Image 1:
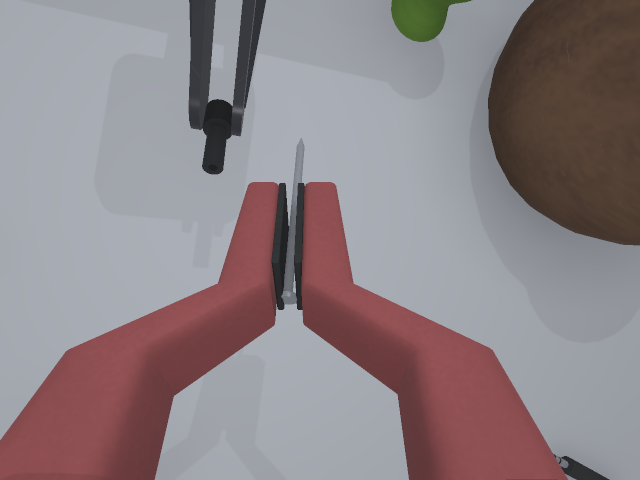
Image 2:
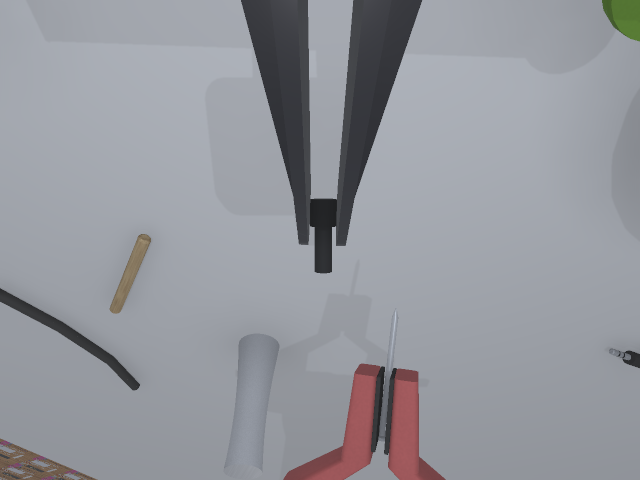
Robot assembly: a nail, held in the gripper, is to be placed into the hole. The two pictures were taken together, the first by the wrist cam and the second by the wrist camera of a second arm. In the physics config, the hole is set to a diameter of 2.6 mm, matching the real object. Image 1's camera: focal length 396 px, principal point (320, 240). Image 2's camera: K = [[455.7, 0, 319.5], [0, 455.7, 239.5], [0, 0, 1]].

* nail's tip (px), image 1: (301, 138)
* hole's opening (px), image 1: (212, 167)
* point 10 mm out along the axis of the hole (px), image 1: (209, 195)
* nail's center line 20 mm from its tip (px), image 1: (295, 206)
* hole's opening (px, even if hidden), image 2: (323, 271)
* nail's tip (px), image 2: (396, 308)
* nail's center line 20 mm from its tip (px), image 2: (388, 372)
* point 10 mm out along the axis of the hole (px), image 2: (323, 300)
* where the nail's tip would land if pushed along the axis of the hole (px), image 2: (396, 286)
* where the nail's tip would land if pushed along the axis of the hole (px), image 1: (300, 120)

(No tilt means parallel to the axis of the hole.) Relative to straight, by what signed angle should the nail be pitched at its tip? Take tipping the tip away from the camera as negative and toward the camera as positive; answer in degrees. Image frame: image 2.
-3°

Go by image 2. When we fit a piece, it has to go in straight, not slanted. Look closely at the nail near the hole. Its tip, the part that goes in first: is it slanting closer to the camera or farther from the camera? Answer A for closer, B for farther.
A

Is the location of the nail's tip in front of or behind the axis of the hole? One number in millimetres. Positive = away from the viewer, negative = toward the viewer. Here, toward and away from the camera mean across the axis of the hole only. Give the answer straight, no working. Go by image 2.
-19

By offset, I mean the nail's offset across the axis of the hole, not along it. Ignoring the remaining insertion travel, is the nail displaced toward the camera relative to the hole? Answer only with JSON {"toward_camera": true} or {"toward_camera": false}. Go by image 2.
{"toward_camera": true}

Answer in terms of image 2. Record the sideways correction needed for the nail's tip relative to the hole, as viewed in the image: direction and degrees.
Left, 5°

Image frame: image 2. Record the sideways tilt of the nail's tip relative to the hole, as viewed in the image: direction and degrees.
Right, 5°
